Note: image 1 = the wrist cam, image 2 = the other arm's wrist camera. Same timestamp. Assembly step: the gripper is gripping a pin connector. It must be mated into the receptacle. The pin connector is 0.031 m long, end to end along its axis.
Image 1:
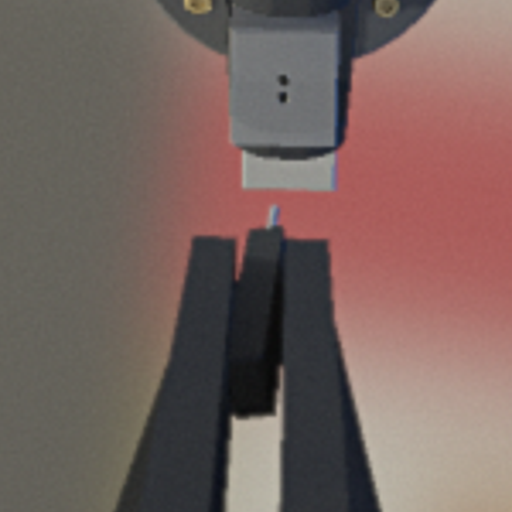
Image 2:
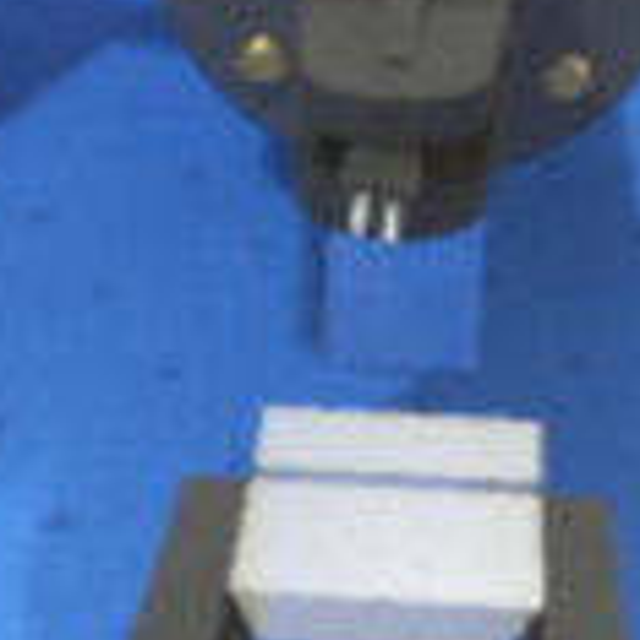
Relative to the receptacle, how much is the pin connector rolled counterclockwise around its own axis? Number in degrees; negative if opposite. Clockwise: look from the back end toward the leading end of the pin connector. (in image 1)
12
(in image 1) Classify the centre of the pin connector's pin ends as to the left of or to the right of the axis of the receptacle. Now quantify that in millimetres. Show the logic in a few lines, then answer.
Leading end at (277, 220), receptacle at (283, 89)
Gap along the axis ≈ 43.5 mm
Pushed straight in, it lands at (283, 62)
Its miss has a component of 1.7 px left
Scale that way ≈ 7.7 px/mm
Offset = 1.7 / 7.7 = 0.2 mm
=> Left, 0.2 mm
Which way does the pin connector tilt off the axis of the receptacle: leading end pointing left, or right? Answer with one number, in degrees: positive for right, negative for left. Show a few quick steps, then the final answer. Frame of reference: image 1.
Leading end at (277, 220)
30 mm back along its center line: (249, 381)
If it were straight, that would be at (271, 383)
The difference has a component of 21.2 px left
At about 11.55 px/mm, that's 21.2 / 11.55 = 1.8 mm
Its back end leans asin(1.8 / 30) = 3° that way, so its leading end points right
=> 3
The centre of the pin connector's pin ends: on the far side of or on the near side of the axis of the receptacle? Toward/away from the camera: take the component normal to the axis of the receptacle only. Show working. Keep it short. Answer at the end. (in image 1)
Image 1: leading end at (277, 220), receptacle at (283, 89)
Image 2: leading end at (373, 239), receptacle at (397, 513)
Let g be the gap along the axis, d the offset away from image 1's camera, and s the offset to the right in image 1
s ≈ -0.2 mm
In image 1 it looks 13.6 mm out along the axis: 0.39 g + 0.92 d = 13.6
In image 2 it looks 21.1 mm out along the axis: 0.49 g + 0.05 d - 0.87 s = 21.1
Solving: g = 43.1 mm, d = -3.5 mm
=> Near side
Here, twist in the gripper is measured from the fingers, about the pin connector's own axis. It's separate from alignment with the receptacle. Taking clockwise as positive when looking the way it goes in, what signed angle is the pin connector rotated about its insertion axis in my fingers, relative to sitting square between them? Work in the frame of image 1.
-12°
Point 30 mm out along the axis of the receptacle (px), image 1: (280, 194)
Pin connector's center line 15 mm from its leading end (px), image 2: (382, 160)
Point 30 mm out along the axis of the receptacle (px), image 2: (415, 314)
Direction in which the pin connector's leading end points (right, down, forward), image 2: [-0.04, 0.41, -0.91]
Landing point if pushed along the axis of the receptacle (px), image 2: (336, 507)
